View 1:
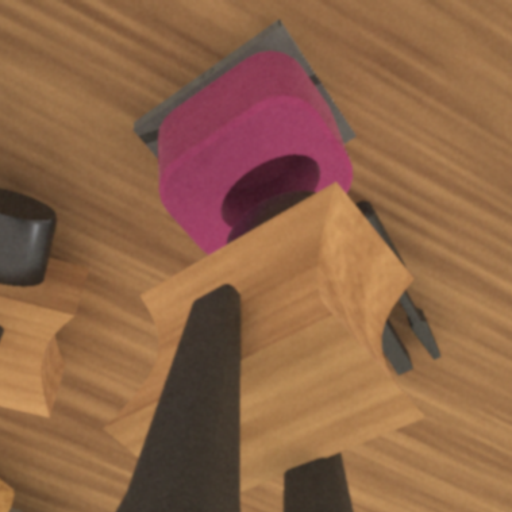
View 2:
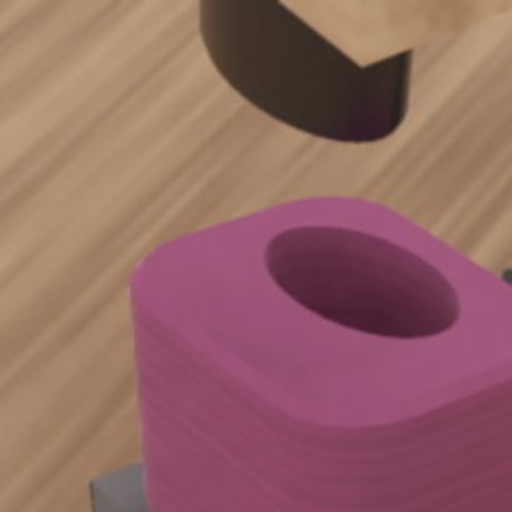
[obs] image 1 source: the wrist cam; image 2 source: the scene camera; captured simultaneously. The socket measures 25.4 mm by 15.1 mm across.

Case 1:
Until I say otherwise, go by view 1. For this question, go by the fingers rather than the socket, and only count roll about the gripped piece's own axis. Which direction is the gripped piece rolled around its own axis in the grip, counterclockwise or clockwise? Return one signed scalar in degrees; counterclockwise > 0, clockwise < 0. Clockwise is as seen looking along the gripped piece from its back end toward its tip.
3
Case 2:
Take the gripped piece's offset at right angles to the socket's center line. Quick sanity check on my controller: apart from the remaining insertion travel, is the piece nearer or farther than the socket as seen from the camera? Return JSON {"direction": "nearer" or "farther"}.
{"direction": "nearer"}
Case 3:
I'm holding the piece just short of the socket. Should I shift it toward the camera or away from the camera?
I should shift it away from the camera.
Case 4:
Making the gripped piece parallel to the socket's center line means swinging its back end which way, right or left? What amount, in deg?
Right, 11°
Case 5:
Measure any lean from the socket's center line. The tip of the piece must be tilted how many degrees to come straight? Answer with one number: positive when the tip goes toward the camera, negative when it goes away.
-2°
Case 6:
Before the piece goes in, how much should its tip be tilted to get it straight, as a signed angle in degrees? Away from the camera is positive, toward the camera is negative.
+2°
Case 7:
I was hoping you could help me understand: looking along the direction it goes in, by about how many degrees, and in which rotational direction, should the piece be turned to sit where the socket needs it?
3° clockwise
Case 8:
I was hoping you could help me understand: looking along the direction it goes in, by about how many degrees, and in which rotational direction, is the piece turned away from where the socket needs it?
3° counterclockwise
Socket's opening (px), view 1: (270, 193)
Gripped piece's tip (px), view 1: (279, 226)
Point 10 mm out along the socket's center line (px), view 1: (275, 216)
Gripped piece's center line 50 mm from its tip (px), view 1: (260, 411)
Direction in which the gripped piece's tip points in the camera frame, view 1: [0.08, -0.67, 0.73]
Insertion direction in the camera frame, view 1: [-0.09, -0.62, 0.78]
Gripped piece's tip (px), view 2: (302, 73)
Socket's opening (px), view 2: (361, 280)
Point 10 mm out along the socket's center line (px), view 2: (359, 189)
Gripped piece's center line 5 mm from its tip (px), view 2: (305, 28)
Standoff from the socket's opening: 22 mm
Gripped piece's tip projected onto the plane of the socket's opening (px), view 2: (309, 283)
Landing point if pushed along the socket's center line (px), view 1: (267, 173)
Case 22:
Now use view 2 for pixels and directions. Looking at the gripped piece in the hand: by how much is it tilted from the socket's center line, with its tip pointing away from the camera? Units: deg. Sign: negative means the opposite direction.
10
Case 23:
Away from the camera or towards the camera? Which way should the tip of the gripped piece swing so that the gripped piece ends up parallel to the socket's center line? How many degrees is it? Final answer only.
Towards, 10°
